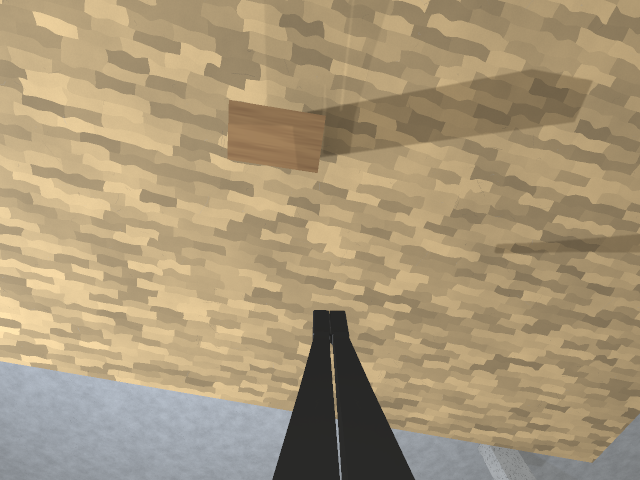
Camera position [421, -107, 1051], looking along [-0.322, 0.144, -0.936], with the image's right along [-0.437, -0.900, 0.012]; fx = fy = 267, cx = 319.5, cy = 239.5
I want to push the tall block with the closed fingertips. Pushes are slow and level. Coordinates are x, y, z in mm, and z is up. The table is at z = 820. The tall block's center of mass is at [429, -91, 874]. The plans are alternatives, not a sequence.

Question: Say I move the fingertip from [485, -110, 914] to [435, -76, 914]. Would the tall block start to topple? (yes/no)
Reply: yes

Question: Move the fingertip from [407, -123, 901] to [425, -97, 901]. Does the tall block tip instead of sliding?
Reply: Yes
